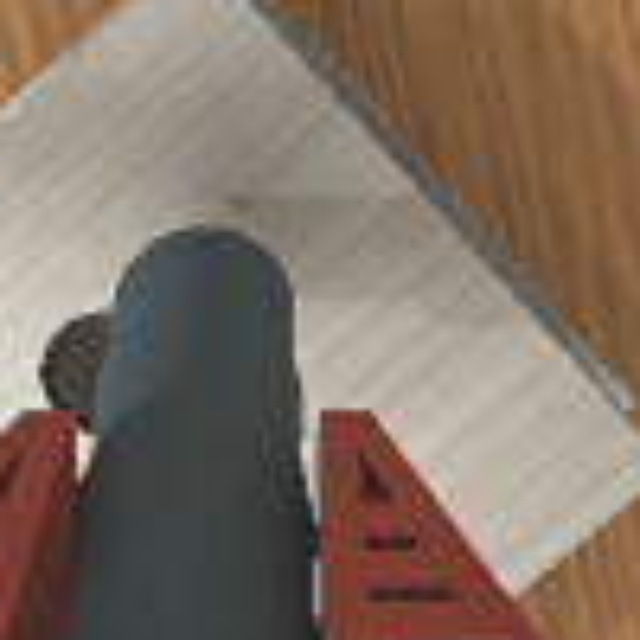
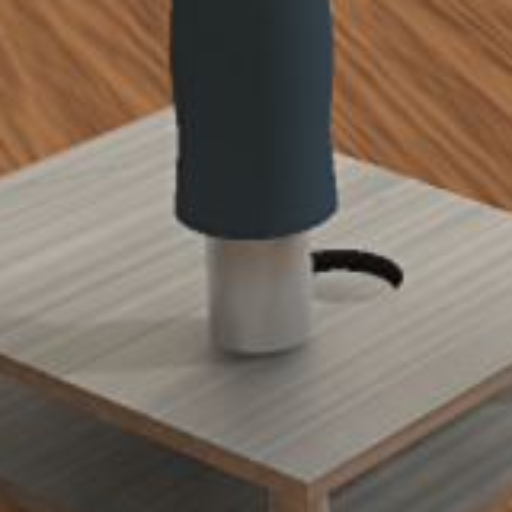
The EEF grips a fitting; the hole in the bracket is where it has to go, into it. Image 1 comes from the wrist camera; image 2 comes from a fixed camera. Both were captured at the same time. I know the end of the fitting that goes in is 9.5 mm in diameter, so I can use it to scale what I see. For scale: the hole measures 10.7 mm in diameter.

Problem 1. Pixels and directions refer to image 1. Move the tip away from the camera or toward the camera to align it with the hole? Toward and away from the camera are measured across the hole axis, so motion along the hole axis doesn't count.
away
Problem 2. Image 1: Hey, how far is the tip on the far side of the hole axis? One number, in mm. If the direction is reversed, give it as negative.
-13.4
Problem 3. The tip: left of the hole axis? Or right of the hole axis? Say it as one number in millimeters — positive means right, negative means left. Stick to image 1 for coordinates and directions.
6.2
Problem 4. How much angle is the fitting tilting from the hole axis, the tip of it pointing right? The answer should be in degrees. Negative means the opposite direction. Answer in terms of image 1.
-3.0
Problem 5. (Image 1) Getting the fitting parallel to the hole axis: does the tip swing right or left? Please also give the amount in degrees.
3.0° right
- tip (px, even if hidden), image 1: (207, 251)
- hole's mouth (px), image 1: (105, 374)
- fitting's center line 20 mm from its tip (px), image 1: (201, 359)
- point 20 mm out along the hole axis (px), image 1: (68, 497)
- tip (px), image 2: (260, 330)
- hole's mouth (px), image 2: (341, 275)
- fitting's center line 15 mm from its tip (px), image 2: (255, 178)
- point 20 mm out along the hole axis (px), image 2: (348, 81)
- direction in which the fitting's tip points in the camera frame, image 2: [-0.01, 0.96, 0.29]
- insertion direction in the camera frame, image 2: [-0.06, 0.95, 0.29]
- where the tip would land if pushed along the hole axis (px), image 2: (260, 336)
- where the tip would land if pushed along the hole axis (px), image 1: (207, 249)
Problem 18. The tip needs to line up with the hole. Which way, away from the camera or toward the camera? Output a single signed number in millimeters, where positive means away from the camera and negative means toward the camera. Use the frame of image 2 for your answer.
12.8
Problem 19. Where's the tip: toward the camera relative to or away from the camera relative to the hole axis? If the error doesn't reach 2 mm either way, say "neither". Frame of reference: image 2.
toward
